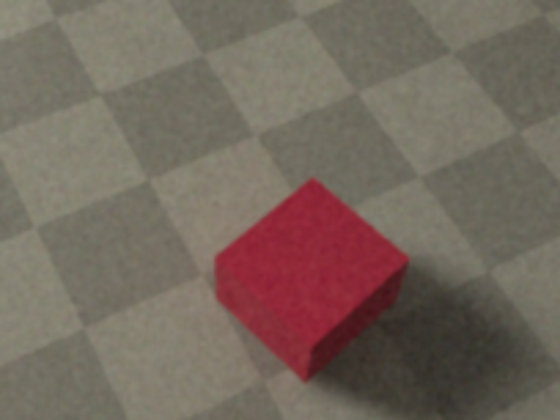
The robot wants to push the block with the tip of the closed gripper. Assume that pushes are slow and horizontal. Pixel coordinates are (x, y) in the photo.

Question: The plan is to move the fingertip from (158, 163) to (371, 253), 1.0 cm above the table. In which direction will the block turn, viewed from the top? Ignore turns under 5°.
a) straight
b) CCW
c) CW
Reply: c
